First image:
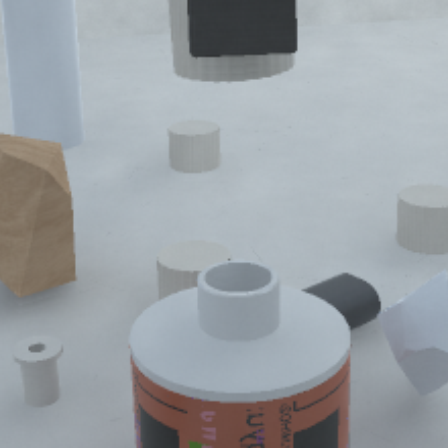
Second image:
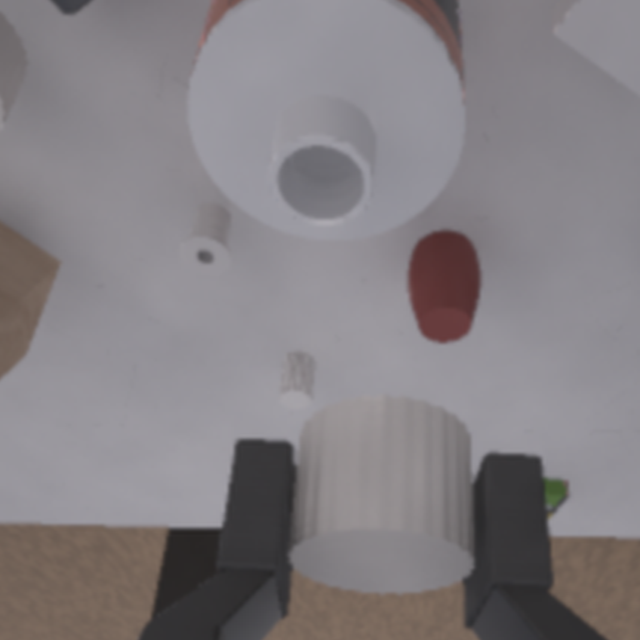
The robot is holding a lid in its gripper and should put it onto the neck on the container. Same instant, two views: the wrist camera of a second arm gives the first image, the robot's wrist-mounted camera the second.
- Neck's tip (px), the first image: (238, 276)
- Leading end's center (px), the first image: (234, 66)
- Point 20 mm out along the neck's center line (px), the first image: (236, 213)
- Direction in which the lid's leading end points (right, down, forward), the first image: [0.07, 0.95, 0.30]
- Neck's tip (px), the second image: (321, 184)
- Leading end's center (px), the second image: (384, 442)
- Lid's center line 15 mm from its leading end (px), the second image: (382, 517)
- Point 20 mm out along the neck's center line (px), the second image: (314, 247)
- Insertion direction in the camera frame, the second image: [0.05, -0.87, 0.50]
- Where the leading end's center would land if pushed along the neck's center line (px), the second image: (392, 192)
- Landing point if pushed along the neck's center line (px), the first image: (239, 303)

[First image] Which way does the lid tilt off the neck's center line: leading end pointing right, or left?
Right

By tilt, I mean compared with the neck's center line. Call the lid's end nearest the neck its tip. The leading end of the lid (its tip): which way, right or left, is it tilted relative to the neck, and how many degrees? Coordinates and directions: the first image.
Right, 2°

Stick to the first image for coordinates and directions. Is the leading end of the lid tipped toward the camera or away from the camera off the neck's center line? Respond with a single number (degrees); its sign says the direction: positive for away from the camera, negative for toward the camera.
0

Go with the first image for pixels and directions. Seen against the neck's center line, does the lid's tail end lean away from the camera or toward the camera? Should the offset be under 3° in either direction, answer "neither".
neither

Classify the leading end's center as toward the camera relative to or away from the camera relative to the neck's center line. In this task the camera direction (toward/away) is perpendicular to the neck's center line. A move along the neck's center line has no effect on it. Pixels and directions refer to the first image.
Toward

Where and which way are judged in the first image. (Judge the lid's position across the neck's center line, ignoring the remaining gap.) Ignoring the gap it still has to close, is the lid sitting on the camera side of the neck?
Yes
